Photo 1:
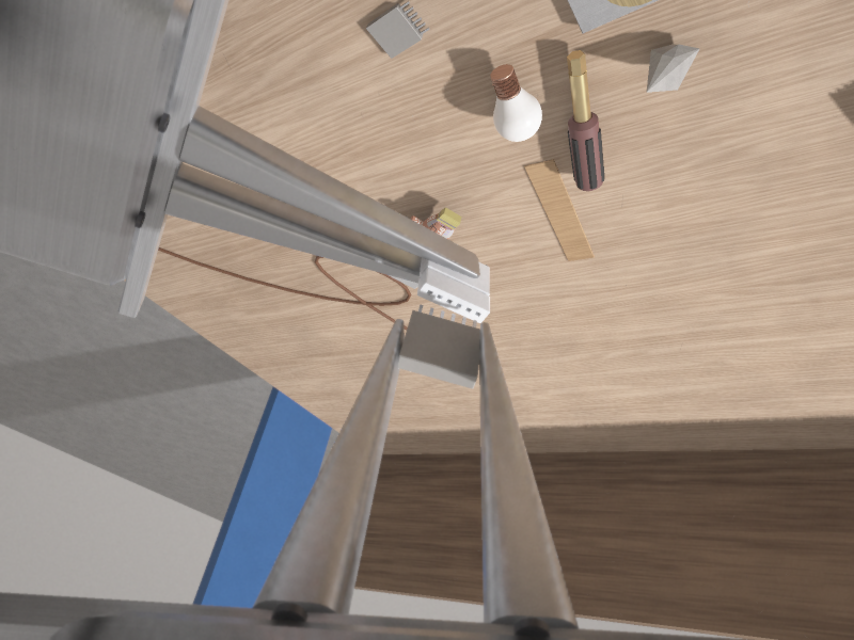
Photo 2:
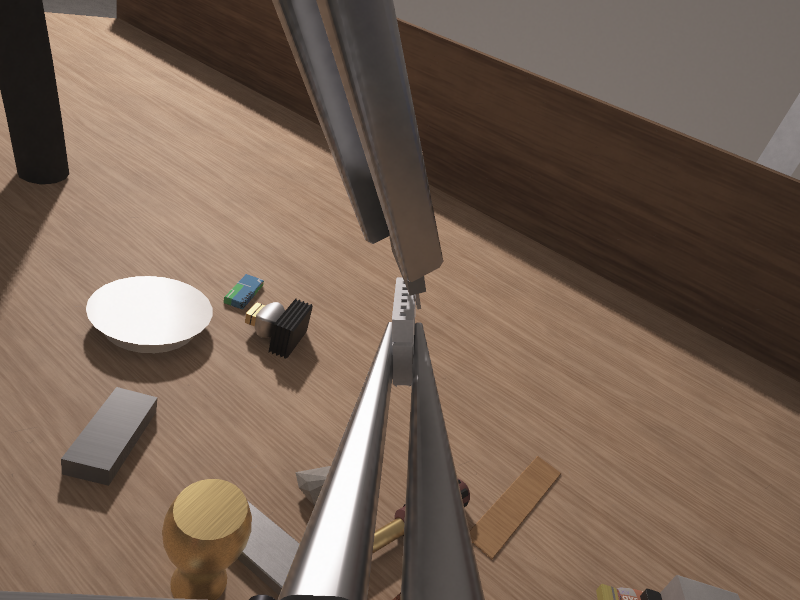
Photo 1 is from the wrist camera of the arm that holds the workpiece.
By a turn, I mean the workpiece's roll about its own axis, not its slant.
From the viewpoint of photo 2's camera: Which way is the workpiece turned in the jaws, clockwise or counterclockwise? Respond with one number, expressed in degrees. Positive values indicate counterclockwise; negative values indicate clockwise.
-14

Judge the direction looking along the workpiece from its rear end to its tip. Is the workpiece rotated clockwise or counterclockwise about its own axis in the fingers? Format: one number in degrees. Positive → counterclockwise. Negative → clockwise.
-14

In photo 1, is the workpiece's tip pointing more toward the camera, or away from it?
away

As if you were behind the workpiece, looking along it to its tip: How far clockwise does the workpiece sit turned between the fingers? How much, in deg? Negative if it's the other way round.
14

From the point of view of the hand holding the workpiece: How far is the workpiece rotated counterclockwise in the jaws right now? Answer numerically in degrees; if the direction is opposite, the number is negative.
-14

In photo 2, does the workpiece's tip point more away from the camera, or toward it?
away
